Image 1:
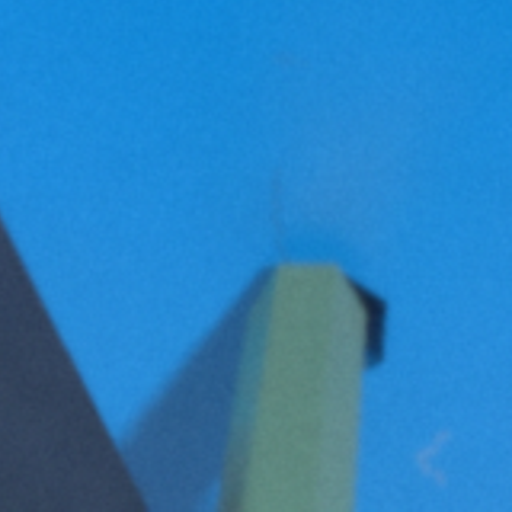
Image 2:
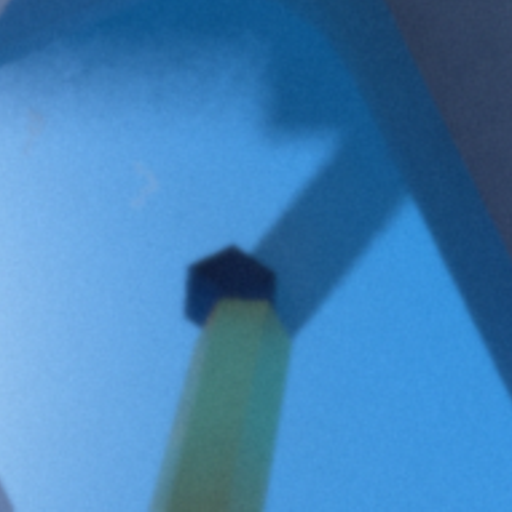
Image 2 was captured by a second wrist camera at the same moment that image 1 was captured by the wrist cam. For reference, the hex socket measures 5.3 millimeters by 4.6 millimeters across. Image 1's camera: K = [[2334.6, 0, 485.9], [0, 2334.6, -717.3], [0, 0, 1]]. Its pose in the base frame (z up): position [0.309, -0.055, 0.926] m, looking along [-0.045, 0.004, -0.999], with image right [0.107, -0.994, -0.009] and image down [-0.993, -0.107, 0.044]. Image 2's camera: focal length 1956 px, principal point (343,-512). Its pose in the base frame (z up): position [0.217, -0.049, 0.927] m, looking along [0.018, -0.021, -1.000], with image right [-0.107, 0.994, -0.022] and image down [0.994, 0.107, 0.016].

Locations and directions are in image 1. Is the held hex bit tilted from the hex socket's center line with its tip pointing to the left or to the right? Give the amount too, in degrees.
Left, 2°
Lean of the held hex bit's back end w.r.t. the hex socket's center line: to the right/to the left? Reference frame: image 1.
Right
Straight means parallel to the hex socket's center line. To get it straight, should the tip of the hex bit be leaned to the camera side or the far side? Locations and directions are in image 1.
Lean it 2° to the camera side.
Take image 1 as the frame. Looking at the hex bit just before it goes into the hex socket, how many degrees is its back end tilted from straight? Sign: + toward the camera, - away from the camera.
+2°
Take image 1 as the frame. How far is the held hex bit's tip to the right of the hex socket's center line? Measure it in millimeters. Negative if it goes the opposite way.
-1
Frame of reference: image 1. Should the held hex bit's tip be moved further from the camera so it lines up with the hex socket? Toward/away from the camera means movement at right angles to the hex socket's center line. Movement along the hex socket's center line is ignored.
Yes
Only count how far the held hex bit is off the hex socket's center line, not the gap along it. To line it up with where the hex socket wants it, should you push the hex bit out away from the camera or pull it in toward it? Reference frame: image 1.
Push out
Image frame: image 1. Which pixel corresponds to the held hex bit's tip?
(307,310)
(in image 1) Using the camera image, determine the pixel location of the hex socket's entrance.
(331,328)
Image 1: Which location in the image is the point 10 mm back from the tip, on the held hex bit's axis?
(293,433)
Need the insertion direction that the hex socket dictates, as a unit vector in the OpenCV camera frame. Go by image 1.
[0.01, -0.04, 1.00]
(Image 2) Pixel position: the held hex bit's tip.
(244,339)
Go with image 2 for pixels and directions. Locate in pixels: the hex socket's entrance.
(229,294)
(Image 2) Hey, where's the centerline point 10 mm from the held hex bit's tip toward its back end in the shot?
(221,444)
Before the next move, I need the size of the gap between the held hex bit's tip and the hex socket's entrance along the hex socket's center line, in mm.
2 mm
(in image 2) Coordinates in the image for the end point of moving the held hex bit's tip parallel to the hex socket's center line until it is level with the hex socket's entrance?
(246,325)
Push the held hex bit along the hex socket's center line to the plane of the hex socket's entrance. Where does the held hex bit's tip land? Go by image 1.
(310,292)
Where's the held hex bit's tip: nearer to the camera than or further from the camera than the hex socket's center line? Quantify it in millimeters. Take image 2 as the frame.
Further, 1 mm
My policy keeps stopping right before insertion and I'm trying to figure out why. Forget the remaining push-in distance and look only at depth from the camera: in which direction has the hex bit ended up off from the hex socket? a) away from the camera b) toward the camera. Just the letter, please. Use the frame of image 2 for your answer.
a
